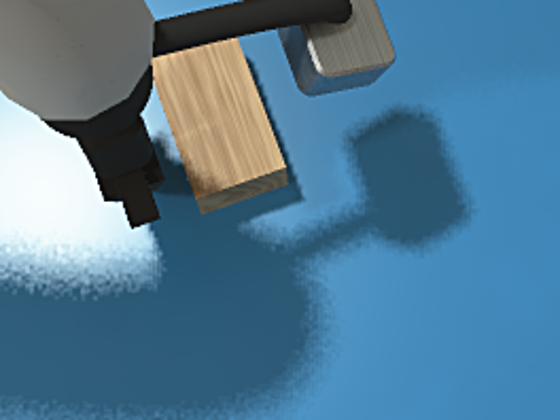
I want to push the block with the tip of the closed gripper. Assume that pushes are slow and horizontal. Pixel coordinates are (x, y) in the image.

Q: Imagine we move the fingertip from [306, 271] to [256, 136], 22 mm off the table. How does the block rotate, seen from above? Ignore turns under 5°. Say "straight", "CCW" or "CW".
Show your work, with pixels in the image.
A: In the image, it goes mostly up.
The center of mass is at [217, 121]. Projected to the push's height, it's at [216, 117].
The push's line passes right of the center of mass.
Pushing up, right of the center of mass, turns it counterclockwise.
Answer: CCW
